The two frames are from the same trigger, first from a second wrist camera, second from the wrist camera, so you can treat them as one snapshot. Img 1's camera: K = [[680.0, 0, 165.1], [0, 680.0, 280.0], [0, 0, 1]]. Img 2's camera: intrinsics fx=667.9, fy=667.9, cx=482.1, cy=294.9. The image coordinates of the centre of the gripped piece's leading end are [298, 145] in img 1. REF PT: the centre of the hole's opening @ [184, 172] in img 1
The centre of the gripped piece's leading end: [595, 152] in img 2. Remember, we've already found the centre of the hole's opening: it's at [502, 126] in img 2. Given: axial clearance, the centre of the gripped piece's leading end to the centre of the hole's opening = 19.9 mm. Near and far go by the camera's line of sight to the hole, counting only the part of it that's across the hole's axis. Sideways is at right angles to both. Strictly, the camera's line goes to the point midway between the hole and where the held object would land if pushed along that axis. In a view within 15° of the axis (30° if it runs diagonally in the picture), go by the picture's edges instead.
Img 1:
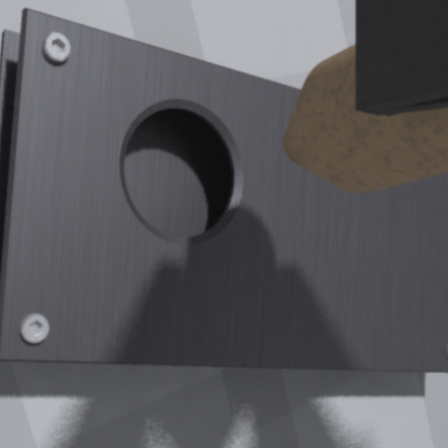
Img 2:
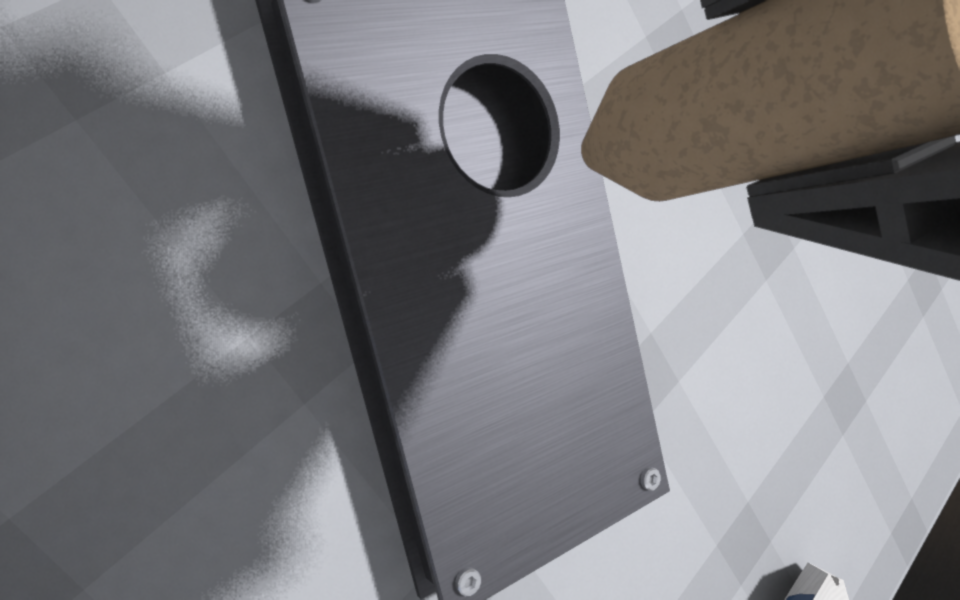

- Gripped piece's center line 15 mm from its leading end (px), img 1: [365, 119]
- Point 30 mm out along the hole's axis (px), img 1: [294, 141]
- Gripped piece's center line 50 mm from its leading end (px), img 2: [931, 37]
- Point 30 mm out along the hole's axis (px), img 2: [610, 79]
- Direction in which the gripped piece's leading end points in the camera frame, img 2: [-0.55, 0.06, 0.84]
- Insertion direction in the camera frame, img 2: [-0.50, 0.01, 0.86]
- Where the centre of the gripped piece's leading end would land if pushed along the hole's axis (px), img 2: [527, 172]
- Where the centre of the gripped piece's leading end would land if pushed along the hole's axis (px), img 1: [227, 164]
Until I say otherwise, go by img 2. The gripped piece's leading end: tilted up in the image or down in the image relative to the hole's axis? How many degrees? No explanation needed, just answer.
Down, 1°
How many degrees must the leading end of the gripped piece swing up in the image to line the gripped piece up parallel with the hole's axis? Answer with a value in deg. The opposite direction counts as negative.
+1
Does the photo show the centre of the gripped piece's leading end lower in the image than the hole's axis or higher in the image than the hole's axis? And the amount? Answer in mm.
Lower, 10 mm
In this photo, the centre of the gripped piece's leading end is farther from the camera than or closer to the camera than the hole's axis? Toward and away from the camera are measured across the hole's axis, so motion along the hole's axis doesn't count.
Farther
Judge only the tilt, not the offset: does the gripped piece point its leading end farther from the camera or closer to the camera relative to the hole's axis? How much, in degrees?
Closer, 4°
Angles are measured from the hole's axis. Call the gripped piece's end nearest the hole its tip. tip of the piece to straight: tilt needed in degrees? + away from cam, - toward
+4°
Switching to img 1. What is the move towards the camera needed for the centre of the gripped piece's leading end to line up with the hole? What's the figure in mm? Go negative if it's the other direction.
+10
